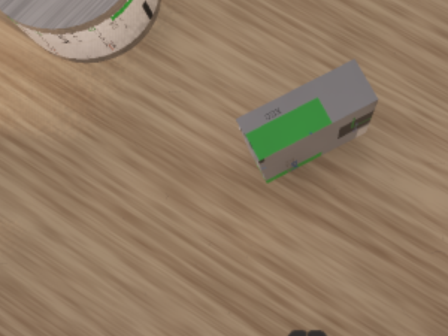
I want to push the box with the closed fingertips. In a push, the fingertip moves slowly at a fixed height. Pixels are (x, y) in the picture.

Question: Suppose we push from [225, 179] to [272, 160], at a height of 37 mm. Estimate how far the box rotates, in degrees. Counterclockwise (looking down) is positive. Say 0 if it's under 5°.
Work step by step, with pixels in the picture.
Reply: In the picture, it goes mostly right.
The center of mass is at [307, 126]. Projected to the push's height, it's at [307, 115].
The push's line passes below the center of mass.
Pushing right, below the center of mass, turns it counterclockwise.
Answer: 9
